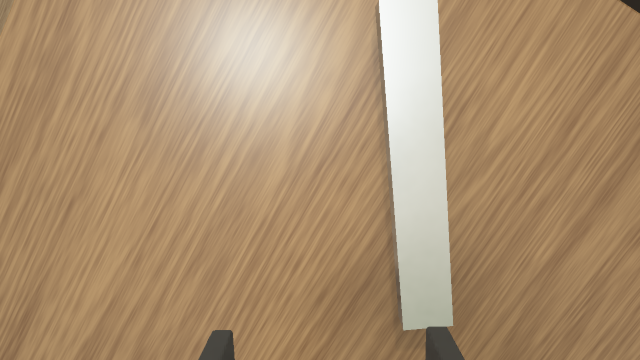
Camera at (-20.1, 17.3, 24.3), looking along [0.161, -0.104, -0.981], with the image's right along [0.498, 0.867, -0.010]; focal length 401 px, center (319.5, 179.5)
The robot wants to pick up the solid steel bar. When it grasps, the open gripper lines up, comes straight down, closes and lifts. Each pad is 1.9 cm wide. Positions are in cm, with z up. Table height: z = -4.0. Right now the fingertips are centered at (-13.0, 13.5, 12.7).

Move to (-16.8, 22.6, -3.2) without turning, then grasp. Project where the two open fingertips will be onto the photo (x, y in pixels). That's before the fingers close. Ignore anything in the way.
(370, 106) and (461, 104)

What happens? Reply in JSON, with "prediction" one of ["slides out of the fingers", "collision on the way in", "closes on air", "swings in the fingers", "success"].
{"prediction": "swings in the fingers"}

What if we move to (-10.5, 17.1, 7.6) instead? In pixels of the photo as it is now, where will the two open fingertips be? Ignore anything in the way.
(358, 295) and (495, 293)

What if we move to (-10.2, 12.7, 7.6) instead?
(276, 345) and (409, 343)

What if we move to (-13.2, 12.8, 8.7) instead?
(238, 302) and (383, 300)
